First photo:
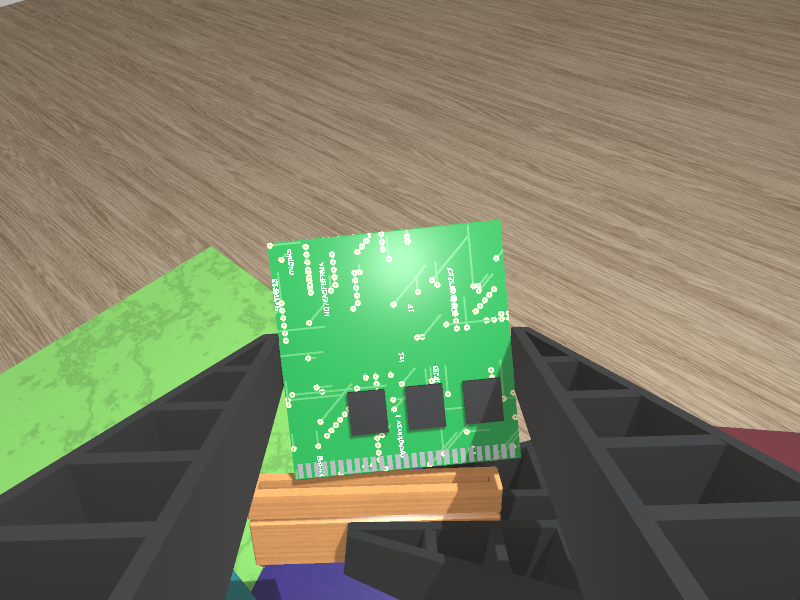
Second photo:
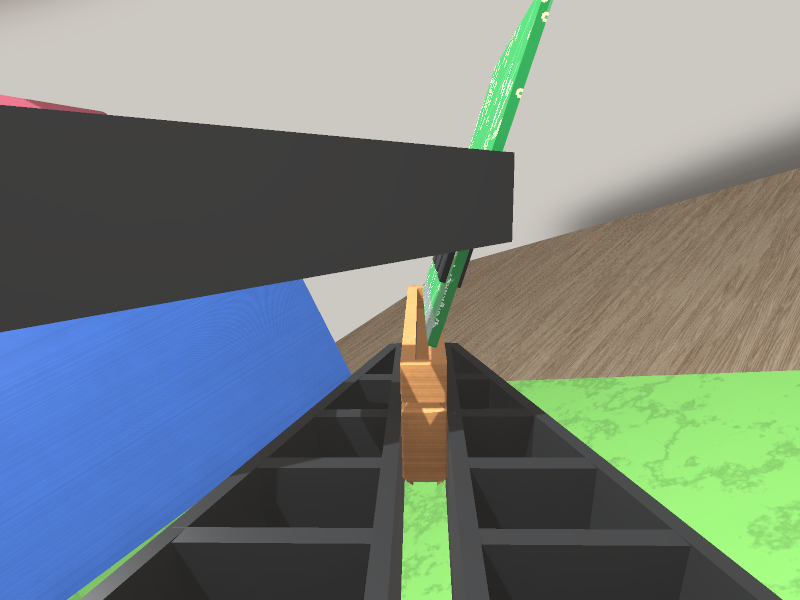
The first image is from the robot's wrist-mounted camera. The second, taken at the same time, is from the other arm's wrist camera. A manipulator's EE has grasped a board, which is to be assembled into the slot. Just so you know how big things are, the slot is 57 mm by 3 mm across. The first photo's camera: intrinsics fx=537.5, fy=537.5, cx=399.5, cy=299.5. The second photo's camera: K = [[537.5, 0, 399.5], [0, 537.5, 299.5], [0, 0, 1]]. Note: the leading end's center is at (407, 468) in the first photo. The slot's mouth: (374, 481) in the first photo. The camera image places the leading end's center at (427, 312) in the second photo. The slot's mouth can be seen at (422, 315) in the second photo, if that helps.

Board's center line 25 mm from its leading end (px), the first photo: (397, 368)
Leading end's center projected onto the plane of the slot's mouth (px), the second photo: (427, 326)
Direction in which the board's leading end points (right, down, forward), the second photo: [-0.30, 0.94, 0.17]
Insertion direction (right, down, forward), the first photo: [0.02, 0.92, 0.38]
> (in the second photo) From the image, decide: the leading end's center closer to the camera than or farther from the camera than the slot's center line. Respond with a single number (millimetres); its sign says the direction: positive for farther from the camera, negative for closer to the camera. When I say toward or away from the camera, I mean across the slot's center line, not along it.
-8.4
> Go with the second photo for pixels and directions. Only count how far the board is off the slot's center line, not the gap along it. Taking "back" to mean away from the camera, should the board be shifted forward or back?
back
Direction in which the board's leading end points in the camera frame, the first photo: [0.10, 0.99, 0.07]
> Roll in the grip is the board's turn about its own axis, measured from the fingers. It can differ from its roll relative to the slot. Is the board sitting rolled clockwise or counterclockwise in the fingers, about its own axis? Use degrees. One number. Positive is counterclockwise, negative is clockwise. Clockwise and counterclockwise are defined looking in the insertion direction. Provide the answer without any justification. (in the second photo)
-1
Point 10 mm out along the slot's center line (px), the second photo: (422, 272)
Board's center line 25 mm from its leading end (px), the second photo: (465, 198)
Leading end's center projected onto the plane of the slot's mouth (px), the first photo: (408, 477)
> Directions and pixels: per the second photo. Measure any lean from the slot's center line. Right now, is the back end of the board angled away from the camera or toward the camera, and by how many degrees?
Away from the camera, 5 degrees
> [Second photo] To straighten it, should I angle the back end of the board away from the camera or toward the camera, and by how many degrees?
Toward the camera, 5 degrees
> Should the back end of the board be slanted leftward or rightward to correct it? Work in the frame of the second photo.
It should be slanted leftward.
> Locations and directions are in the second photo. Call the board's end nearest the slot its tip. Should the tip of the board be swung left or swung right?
It should be swung right.
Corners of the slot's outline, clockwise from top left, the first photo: (259, 480), (488, 473), (490, 482), (257, 489)
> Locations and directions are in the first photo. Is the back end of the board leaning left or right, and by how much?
Left, 4°
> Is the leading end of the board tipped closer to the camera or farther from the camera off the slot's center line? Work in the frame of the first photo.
Closer
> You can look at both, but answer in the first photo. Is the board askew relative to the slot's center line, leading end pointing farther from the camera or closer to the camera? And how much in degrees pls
19° closer
